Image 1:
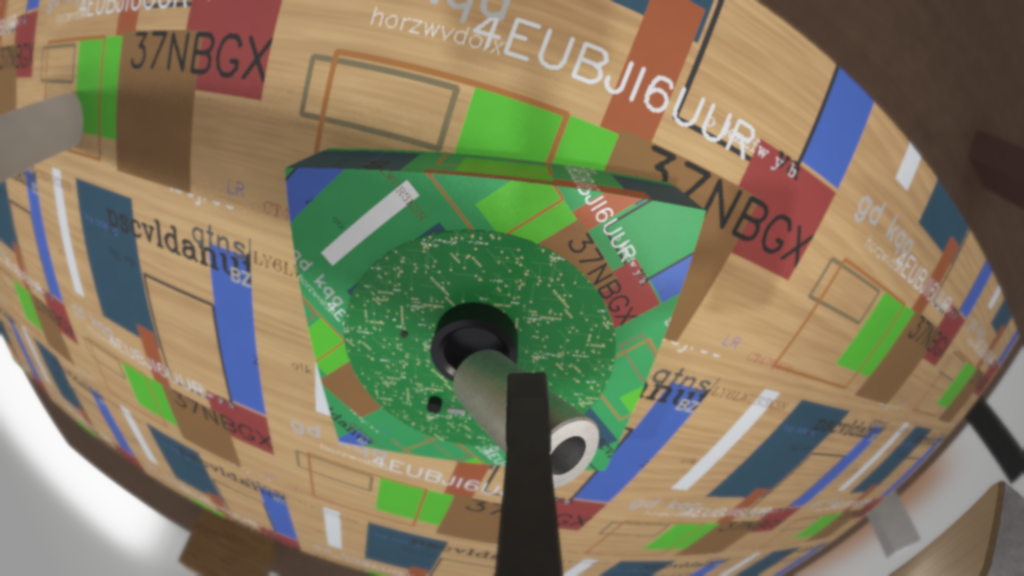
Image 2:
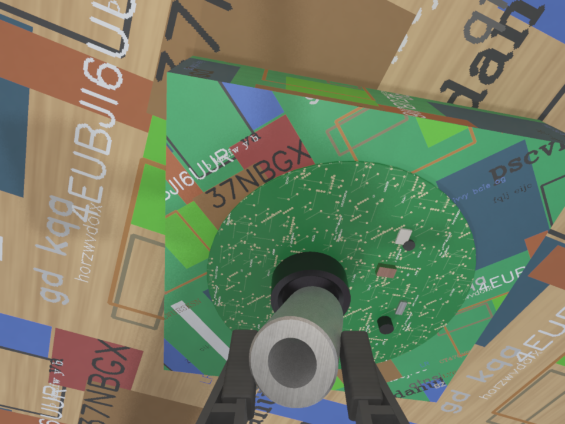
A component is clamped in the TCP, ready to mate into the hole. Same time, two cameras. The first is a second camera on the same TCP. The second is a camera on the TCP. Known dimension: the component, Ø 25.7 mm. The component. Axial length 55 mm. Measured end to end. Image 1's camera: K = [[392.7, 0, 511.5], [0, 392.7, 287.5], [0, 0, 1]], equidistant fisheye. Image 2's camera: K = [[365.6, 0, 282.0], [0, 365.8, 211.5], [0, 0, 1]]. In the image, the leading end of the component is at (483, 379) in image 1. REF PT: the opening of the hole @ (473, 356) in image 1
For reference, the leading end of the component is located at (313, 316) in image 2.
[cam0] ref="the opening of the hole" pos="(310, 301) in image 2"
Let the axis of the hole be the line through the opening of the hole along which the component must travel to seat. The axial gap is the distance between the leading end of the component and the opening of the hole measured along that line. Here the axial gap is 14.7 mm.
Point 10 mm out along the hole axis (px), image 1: (471, 371)
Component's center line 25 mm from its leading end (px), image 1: (515, 409)
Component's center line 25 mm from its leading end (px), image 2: (305, 332)
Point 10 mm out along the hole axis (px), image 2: (311, 317)
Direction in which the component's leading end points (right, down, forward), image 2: [0.19, 0.04, 0.98]
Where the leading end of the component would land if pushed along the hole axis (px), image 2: (311, 292)
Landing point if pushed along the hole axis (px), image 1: (486, 356)
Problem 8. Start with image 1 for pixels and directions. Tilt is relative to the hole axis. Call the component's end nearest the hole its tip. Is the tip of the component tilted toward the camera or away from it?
away
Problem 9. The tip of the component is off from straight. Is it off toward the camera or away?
away
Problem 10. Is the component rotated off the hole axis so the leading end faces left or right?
Left
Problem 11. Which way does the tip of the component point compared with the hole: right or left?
Left
